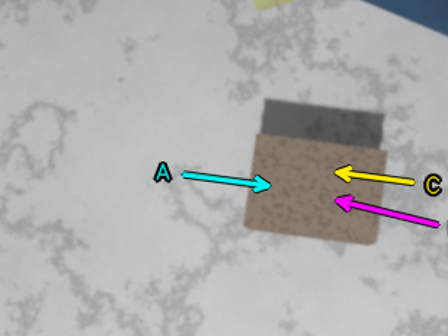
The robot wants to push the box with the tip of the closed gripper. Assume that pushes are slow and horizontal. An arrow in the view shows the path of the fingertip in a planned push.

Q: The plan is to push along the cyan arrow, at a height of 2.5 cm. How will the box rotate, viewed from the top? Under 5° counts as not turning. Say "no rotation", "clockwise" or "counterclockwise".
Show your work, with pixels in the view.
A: The push goes from (184, 174) to (267, 185).
In the view, it goes mostly right.
The center of mass is at (315, 192).
The push's line passes through the center of mass.
Pushing right, through the center of mass, slides it with almost no turn.
Answer: no rotation
